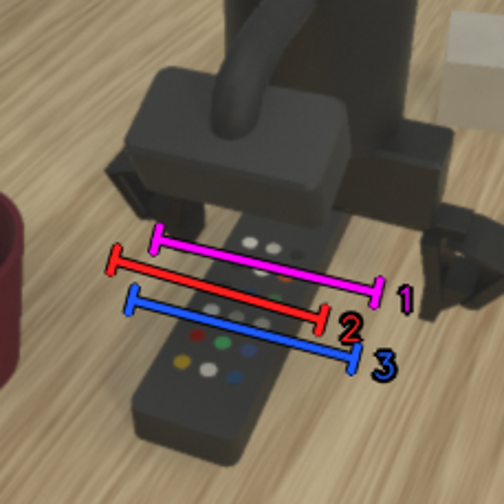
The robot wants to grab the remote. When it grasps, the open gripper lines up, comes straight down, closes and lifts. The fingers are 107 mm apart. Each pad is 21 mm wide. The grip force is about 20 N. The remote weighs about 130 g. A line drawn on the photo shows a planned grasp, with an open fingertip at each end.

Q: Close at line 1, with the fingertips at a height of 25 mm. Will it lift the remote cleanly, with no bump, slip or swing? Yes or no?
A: No
